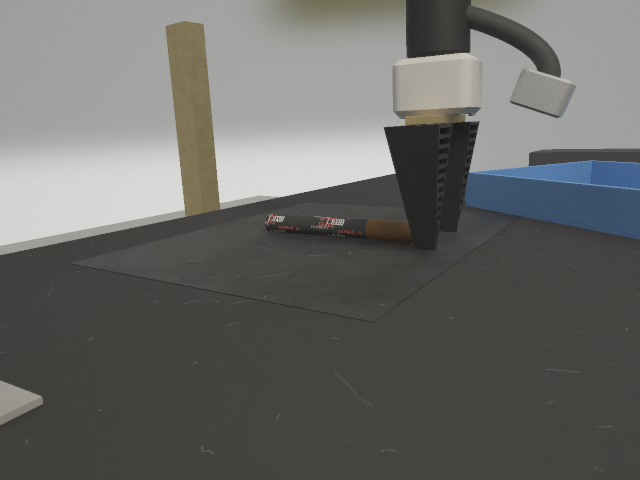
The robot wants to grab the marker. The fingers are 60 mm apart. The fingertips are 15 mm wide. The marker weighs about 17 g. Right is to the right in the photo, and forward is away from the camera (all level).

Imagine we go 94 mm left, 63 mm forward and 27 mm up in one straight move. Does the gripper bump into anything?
No
